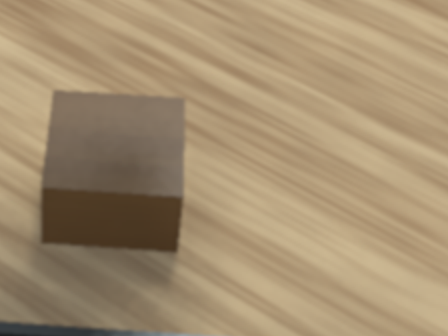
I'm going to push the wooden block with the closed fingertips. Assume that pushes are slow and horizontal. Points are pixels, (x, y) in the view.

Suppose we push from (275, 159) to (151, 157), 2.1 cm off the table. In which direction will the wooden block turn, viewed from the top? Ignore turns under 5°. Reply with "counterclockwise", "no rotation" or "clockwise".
no rotation
